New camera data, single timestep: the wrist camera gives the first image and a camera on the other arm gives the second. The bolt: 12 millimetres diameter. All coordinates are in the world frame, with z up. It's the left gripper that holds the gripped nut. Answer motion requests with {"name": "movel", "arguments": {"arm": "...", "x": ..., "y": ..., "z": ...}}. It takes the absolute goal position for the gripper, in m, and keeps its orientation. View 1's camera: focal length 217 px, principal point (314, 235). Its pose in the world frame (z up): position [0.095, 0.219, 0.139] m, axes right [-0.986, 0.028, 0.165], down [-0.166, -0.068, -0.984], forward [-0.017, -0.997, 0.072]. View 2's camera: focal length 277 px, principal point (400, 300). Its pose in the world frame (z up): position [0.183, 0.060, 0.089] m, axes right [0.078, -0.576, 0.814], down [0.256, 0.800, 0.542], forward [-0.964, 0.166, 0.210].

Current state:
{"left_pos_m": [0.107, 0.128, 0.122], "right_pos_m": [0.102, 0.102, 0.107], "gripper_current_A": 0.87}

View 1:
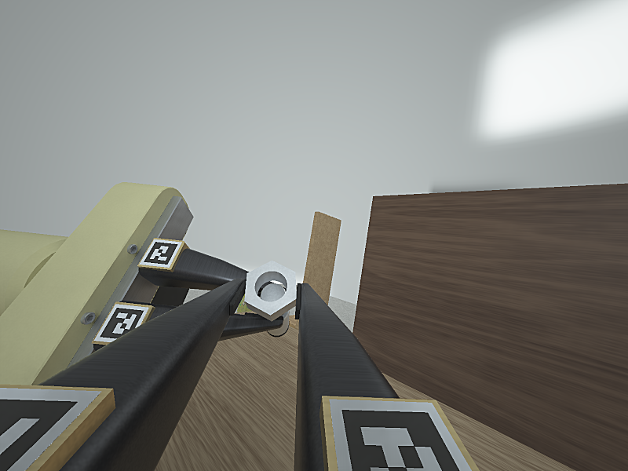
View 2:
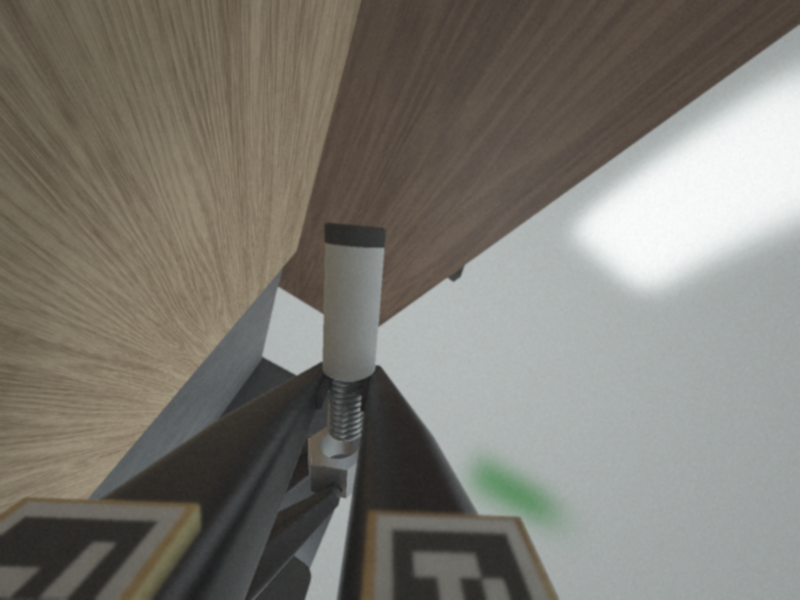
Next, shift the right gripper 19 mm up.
{"name": "movel", "arguments": {"arm": "right", "x": 0.102, "y": 0.102, "z": 0.126}}

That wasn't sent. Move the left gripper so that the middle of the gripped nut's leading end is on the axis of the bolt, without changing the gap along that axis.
{"name": "movel", "arguments": {"arm": "left", "x": 0.107, "y": 0.127, "z": 0.123}}
